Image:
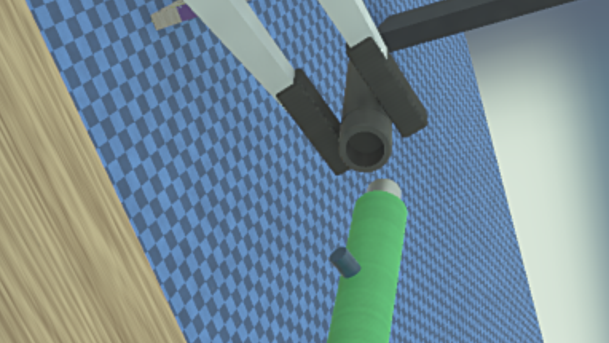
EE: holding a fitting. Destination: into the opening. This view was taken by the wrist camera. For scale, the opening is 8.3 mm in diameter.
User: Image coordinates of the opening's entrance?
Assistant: (365, 149)

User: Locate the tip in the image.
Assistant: (384, 191)

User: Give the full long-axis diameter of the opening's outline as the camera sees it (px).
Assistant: 39 px

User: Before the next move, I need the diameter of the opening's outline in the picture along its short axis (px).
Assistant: 35 px

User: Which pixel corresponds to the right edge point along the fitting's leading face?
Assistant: (401, 193)

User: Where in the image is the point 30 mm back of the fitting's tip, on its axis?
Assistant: (366, 293)

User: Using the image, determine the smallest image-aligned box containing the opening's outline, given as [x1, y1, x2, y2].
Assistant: [345, 131, 384, 167]

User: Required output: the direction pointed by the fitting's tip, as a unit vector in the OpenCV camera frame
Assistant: [0.13, -0.76, 0.63]

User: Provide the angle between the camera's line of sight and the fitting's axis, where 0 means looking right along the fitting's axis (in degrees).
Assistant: 39°

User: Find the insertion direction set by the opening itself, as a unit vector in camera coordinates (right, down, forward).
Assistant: [0.04, -0.66, 0.75]

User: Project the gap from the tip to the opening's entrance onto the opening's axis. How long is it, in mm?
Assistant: 9 mm

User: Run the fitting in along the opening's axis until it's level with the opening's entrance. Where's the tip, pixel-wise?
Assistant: (384, 169)

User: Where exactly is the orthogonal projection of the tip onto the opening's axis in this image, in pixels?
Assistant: (363, 170)

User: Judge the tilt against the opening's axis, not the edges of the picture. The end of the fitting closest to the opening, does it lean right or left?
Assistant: It leans right.

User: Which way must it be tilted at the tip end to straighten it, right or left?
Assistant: left

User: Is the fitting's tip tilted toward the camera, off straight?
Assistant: Yes.

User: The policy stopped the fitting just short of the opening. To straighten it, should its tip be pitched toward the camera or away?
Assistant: Its tip should be pitched away from the camera.

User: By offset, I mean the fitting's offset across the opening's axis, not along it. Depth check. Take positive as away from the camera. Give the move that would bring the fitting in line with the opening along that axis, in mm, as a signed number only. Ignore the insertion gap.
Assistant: -5

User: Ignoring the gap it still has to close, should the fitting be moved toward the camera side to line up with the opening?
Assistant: Yes
